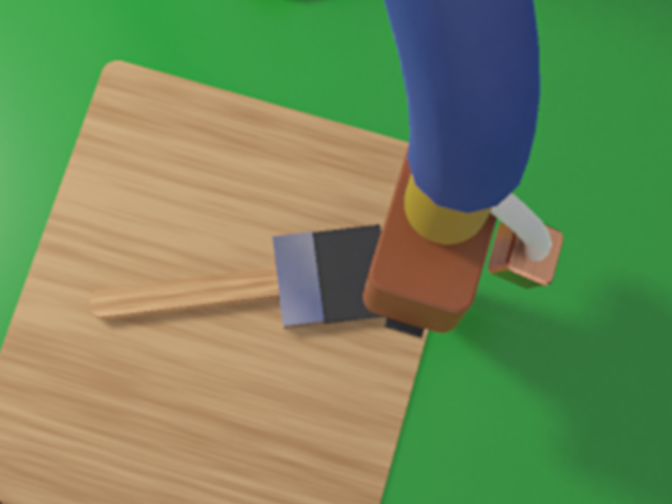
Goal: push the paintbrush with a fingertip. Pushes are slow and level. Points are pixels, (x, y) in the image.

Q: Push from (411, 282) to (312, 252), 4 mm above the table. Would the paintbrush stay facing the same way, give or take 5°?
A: No
